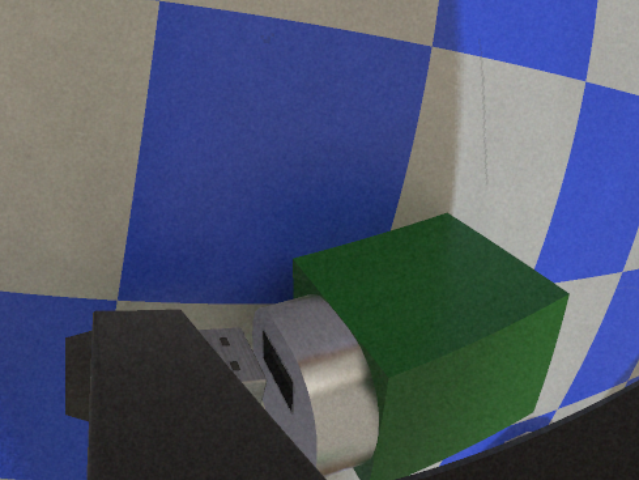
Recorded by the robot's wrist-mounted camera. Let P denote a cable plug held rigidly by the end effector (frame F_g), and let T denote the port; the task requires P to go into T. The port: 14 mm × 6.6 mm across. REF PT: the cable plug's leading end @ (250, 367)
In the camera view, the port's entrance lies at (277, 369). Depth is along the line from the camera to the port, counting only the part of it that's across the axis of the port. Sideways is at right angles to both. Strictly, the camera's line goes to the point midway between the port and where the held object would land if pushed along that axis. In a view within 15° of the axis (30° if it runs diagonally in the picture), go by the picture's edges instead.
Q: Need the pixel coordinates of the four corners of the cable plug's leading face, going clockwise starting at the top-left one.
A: (241, 326), (268, 380), (259, 412), (235, 356)
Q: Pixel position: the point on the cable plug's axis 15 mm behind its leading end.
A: (151, 374)
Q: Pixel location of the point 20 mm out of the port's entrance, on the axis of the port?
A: (150, 399)
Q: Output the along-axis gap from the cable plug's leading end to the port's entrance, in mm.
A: 5
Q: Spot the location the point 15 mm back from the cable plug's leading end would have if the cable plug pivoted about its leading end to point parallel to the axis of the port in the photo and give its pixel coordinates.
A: (151, 389)
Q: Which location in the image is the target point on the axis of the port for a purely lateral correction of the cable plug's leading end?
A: (248, 377)
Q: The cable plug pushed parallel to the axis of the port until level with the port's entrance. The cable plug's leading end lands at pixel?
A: (279, 359)
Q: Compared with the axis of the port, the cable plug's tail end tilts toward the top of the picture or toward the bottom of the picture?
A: up
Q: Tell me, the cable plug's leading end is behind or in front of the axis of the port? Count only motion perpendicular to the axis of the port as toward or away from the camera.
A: in front
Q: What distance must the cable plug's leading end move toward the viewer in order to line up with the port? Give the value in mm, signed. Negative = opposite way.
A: -3
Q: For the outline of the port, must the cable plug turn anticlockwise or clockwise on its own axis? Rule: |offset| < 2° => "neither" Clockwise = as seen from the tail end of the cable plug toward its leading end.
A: neither
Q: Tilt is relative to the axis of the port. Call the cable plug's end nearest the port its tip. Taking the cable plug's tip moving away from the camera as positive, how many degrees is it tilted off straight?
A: 8°
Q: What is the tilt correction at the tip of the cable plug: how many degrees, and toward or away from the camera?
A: 8° toward the camera
